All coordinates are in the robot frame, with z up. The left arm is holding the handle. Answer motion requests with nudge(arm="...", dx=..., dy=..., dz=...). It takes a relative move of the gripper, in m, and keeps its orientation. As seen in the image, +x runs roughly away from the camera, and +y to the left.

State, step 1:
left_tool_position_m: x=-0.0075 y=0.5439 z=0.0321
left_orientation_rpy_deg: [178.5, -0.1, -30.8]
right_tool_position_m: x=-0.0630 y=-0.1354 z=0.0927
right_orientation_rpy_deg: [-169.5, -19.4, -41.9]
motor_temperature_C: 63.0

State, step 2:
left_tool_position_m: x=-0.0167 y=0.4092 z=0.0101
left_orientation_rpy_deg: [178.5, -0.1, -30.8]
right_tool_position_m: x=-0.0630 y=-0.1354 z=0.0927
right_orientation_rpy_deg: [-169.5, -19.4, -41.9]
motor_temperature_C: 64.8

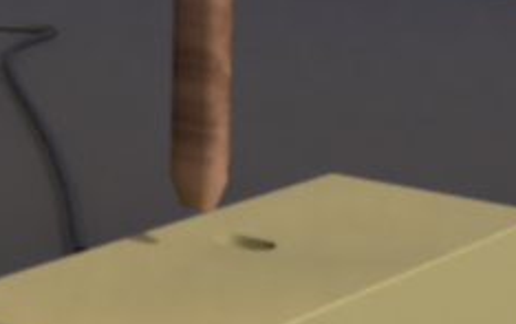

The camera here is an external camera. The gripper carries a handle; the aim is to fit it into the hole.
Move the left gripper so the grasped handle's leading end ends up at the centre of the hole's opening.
nudge(arm="left", dx=0.0099, dy=-0.0055, dz=-0.0070)
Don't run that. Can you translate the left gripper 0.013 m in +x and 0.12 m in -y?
nudge(arm="left", dx=0.0130, dy=-0.1200, dz=0.0000)
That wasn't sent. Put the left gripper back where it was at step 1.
nudge(arm="left", dx=0.0092, dy=0.1347, dz=0.0220)
